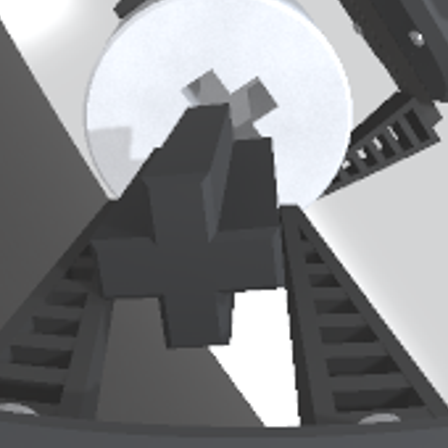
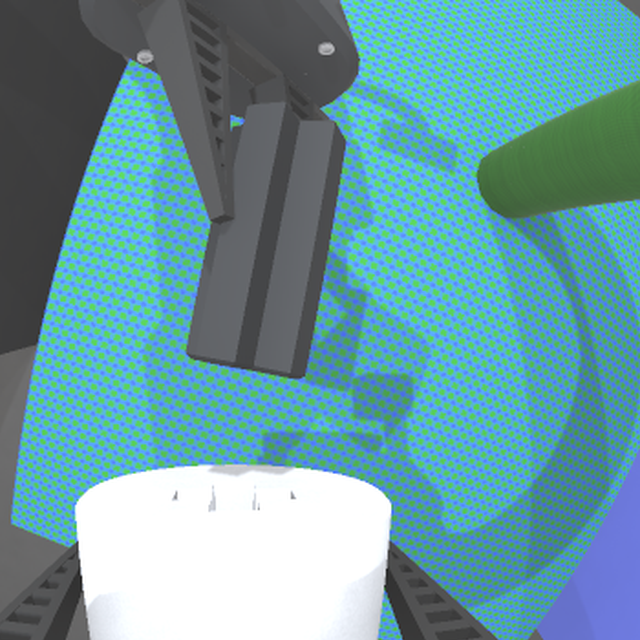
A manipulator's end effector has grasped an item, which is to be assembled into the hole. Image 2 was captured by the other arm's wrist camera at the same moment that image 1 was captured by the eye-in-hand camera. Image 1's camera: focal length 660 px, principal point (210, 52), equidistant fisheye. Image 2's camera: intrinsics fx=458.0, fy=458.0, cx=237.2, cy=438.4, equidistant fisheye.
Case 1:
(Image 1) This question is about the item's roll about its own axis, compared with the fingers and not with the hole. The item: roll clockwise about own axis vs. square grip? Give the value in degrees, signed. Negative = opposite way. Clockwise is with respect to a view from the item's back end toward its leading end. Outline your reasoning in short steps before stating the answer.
Across its leading end, its midline runs from (162, 166) to (268, 156)
Square in the fingers, that would run from (162, 159) to (269, 163)
So it's rolled about 8° counterclockwise
=> -8
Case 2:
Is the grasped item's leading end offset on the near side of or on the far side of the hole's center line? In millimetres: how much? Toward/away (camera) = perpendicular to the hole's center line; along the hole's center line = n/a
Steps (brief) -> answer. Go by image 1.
Image 1: leading end at (215, 161), hole at (225, 119)
Image 2: leading end at (243, 368), hole at (234, 494)
Let g be the gap along the axis, d the offset away from image 1's camera, and s the offset to the right in image 1
s ≈ -3.0 mm
In image 1 it looks 10.0 mm out along the axis: 0.35 g + 0.93 d + 0.02 s = 10.0
In image 2 it looks 30.0 mm out along the axis: 0.97 g + 0.13 d - 0.2 s = 30.0
Solving: g = 30.4 mm, d = -0.6 mm
=> Near side, 0.6 mm
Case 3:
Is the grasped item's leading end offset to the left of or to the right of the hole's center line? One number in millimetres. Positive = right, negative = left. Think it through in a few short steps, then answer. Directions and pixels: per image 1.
Leading end at (215, 161), hole at (225, 119)
Gap along the axis ≈ 30.4 mm
Pushed straight in, it lands at (214, 117)
Its miss has a component of 10.7 px left
Scale that way ≈ 3.53 px/mm
Offset = 10.7 / 3.53 = 3.0 mm
=> -3.0
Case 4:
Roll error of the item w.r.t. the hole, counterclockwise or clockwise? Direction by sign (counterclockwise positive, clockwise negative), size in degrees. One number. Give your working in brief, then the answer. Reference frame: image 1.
Across its leading end, its midline runs from (162, 166) to (268, 156)
Matched to the hole, that would run from (172, 189) to (259, 132)
So it's rolled about 28° clockwise
=> -28
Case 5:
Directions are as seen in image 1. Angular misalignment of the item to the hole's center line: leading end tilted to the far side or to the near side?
Far side
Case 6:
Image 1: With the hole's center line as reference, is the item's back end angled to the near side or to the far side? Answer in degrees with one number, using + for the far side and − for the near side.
-10
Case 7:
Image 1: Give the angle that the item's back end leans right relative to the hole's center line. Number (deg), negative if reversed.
-4
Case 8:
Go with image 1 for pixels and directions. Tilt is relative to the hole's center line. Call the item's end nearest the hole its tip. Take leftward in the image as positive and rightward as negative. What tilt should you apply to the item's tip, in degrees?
4°
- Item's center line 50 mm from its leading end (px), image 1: (195, 233)
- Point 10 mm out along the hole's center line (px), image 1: (226, 132)
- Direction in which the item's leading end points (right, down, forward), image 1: [0.07, -0.08, 0.99]
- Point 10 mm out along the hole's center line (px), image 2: (234, 453)
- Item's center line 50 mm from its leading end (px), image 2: (280, 177)
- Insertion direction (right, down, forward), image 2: [0.00, 0.99, 0.12]
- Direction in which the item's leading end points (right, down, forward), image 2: [-0.19, 0.97, 0.16]
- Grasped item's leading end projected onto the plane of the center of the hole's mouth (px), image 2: (243, 492)
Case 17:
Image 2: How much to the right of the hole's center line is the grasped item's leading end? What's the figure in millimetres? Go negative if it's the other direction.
2.3
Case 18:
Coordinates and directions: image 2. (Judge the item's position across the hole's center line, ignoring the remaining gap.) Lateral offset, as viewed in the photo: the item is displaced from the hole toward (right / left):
Right
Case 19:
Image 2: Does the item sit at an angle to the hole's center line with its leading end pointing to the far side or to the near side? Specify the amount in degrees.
Far side, 3 degrees
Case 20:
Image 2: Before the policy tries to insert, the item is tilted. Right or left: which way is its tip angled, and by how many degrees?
Left, 11 degrees
